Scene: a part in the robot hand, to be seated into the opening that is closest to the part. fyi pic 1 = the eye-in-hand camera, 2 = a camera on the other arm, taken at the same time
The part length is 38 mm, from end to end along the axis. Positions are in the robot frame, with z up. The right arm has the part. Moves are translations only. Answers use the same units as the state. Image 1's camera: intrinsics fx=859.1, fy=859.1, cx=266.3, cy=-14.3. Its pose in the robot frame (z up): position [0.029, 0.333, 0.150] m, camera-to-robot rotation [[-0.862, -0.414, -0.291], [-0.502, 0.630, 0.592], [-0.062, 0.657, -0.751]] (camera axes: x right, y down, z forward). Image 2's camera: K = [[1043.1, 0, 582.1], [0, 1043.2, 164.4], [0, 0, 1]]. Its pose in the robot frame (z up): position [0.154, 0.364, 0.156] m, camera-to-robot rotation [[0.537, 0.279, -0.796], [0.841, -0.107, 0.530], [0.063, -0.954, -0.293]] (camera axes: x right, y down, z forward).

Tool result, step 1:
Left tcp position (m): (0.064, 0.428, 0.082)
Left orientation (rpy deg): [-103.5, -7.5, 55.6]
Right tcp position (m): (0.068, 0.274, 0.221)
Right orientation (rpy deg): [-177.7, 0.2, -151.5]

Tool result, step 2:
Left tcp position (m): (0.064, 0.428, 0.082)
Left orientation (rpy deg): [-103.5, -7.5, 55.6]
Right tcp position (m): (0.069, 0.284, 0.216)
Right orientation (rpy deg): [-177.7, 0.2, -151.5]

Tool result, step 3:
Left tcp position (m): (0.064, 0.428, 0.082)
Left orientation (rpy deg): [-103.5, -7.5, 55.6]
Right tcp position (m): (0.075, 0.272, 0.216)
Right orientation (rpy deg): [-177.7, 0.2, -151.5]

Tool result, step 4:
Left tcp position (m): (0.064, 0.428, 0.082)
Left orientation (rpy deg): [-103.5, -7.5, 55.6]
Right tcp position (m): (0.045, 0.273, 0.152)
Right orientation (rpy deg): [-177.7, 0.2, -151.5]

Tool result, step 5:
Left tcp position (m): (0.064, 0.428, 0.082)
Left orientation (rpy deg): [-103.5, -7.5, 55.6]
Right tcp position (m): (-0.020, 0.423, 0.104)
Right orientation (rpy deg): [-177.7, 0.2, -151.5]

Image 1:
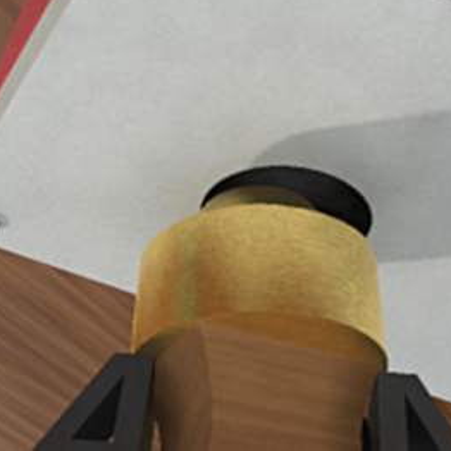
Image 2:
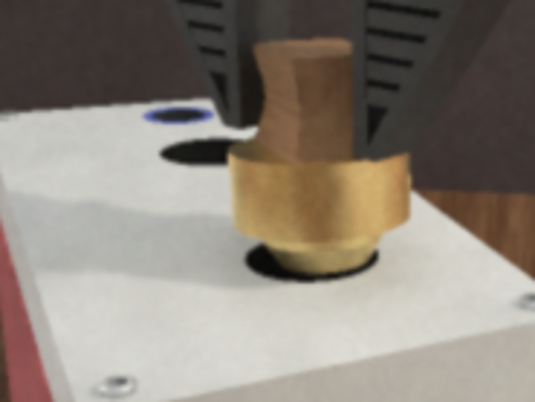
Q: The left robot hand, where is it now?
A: (0.064, 0.428, 0.082)
